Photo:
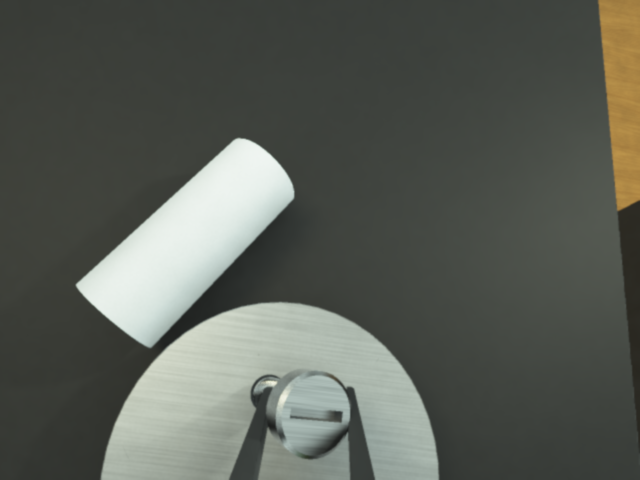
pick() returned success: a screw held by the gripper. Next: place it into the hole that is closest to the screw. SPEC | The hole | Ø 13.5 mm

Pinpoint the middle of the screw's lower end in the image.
(268, 393)
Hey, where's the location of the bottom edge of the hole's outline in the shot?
(267, 413)
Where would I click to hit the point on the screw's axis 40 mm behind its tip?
(312, 412)
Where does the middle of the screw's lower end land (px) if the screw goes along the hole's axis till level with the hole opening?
(268, 393)
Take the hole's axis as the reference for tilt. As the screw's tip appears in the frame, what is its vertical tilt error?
Tip tilted up
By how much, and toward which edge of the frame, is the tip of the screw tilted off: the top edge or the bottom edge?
6.6° toward the top edge
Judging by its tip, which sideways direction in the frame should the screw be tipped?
Right
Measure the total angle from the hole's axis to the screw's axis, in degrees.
19.7°
